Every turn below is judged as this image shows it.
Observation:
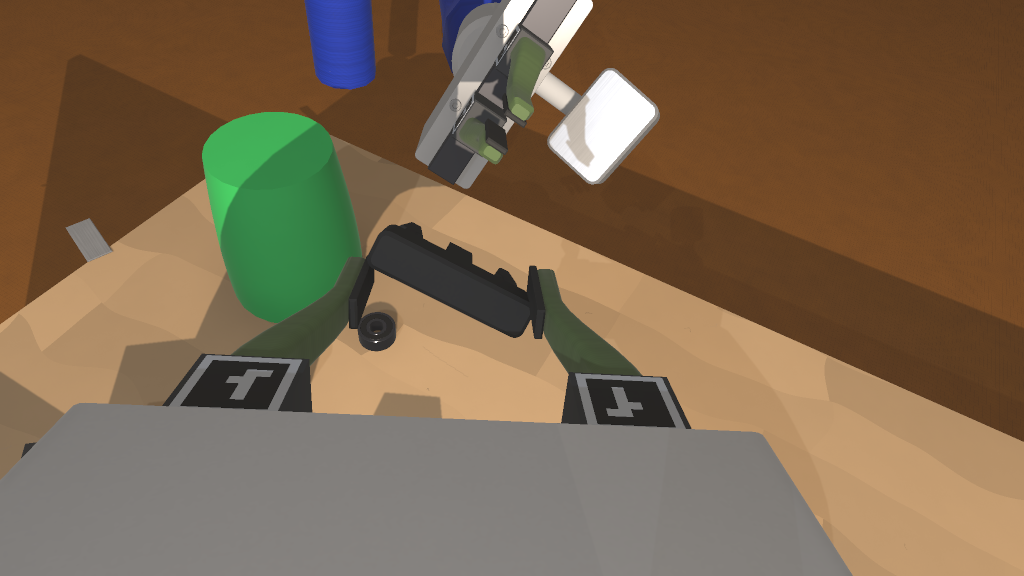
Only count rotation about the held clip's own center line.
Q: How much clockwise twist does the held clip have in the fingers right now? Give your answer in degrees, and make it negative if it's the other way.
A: 24
